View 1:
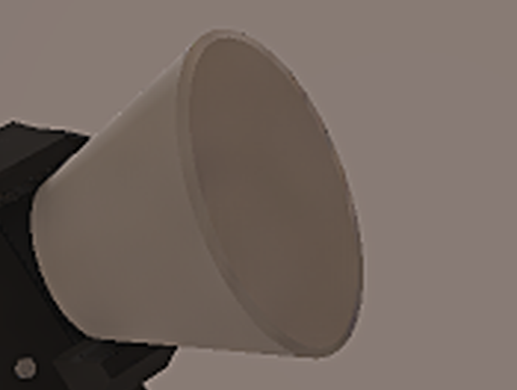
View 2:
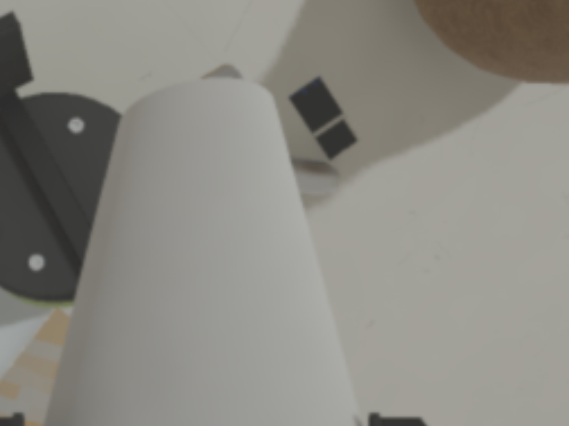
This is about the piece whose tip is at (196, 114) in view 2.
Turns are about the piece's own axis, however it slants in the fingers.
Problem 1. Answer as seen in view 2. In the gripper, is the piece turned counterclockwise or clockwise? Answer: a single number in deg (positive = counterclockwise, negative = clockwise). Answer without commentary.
+11
